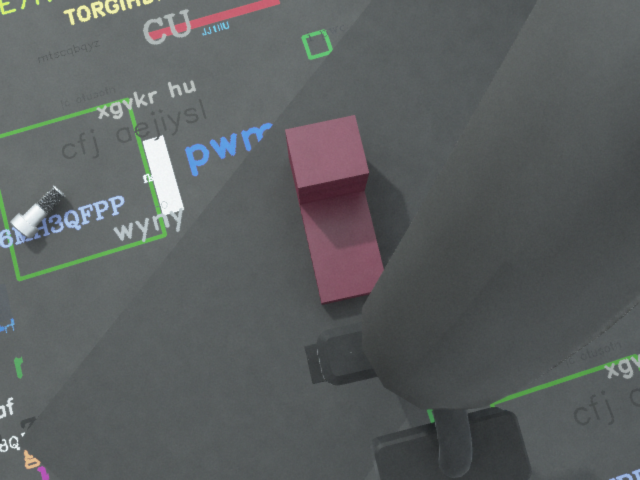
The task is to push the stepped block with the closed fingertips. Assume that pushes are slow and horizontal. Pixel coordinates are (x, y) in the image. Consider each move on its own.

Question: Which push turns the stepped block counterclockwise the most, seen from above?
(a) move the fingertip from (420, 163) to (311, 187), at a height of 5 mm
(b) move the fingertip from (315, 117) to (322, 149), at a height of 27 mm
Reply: (a)
